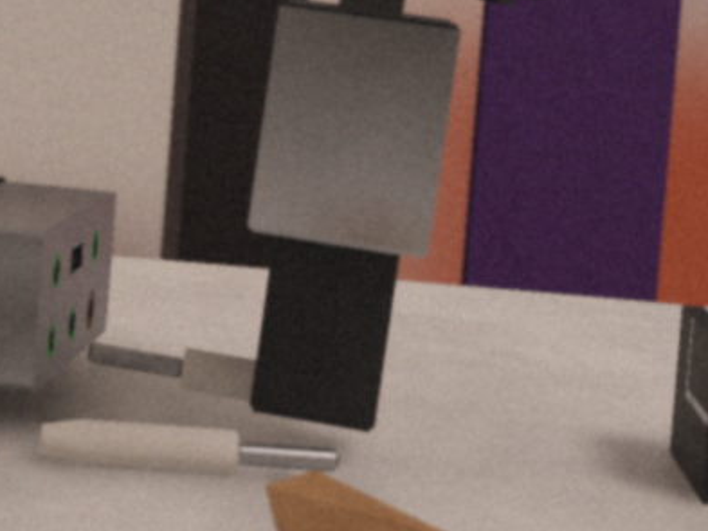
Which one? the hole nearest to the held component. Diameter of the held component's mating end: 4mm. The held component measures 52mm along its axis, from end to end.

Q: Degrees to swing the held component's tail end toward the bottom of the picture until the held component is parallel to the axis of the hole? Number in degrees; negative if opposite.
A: -3
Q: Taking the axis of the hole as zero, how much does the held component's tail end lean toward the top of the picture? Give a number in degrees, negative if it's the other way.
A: -3
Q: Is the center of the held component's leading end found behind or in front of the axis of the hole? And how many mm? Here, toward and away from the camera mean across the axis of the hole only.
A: 0.3 mm behind
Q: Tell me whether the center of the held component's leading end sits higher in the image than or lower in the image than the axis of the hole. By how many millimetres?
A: 1.2 mm lower
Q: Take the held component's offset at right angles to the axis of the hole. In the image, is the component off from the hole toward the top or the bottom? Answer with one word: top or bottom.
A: bottom
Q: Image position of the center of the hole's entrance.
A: (51, 340)
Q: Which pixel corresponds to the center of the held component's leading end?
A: (88, 351)
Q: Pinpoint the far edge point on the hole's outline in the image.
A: (53, 341)
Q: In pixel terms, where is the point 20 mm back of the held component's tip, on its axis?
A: (193, 370)
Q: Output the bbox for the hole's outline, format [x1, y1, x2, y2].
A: [48, 328, 53, 353]
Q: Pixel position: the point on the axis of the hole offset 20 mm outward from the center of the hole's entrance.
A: (155, 353)
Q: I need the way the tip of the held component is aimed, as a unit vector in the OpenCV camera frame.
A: [-0.96, -0.14, 0.23]
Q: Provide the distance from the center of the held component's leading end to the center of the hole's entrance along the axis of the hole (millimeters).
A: 7.4
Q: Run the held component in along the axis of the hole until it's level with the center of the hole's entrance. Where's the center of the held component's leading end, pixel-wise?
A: (50, 347)
